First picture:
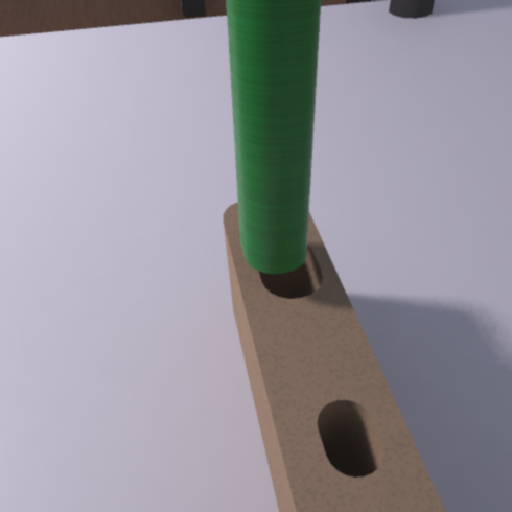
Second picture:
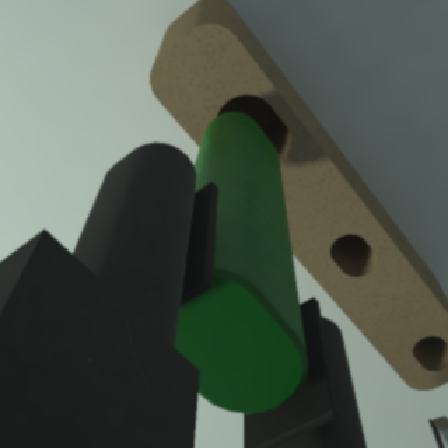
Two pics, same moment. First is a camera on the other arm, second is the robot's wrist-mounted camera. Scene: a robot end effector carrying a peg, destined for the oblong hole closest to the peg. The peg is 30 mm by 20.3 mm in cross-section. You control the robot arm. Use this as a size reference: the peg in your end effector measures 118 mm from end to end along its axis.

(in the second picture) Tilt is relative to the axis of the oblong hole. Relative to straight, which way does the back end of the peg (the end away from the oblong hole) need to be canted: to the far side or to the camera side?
Far side

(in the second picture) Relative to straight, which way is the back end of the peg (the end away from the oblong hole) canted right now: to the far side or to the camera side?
Camera side

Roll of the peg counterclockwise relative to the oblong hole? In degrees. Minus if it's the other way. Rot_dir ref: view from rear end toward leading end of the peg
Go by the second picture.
0

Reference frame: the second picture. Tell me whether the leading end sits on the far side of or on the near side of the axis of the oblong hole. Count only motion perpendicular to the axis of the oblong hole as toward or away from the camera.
Far side

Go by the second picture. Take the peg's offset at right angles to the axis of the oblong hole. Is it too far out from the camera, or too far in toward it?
Too far out from the camera, 2.3 mm.
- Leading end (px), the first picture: (272, 249)
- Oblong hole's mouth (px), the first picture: (288, 266)
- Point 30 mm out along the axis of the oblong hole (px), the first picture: (289, 194)
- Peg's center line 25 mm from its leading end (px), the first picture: (272, 180)
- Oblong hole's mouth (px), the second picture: (254, 134)
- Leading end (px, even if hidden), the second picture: (241, 151)
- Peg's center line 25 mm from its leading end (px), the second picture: (240, 173)
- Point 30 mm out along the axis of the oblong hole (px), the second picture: (259, 169)
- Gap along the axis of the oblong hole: 8.7 mm
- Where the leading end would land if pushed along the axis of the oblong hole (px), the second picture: (241, 142)
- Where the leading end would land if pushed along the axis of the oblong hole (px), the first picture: (272, 267)
